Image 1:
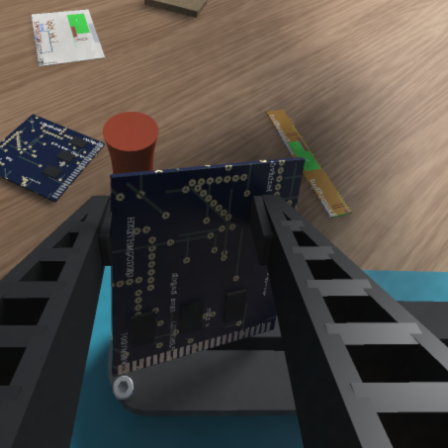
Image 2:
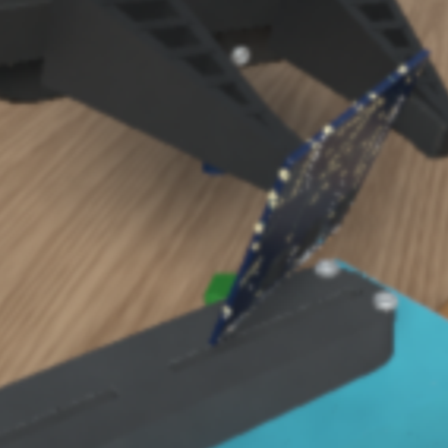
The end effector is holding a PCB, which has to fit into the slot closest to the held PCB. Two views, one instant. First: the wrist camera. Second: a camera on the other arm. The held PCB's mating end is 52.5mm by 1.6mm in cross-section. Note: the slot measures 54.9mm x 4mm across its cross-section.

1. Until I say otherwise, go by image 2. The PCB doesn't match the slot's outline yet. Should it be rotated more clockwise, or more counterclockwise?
It should be rotated more clockwise.

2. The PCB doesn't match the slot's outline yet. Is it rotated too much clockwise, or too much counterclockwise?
It's rotated too much counterclockwise.

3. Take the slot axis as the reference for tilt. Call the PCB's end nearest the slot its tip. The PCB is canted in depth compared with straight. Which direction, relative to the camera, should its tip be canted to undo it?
Toward the camera

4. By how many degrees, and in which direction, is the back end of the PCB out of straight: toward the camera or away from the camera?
23°, toward the camera

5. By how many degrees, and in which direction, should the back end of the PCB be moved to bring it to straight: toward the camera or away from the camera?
23°, away from the camera

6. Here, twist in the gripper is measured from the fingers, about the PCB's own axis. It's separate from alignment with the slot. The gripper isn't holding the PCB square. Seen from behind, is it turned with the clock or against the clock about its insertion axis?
It's turned against the clock.

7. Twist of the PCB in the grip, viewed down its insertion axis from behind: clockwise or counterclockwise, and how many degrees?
Counterclockwise 21°

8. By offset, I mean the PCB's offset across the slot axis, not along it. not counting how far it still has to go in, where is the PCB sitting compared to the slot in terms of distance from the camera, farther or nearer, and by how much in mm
farther, 6.6 mm

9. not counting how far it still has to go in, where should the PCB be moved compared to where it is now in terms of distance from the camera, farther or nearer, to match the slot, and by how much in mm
nearer, 6.6 mm

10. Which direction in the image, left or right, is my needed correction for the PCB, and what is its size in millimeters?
Left, 2.4 mm

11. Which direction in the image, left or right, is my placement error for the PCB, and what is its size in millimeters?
Right, 2.4 mm

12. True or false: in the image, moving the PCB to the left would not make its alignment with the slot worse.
True

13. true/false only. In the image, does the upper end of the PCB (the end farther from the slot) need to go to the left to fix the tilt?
true

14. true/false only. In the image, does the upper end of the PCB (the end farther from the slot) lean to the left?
false
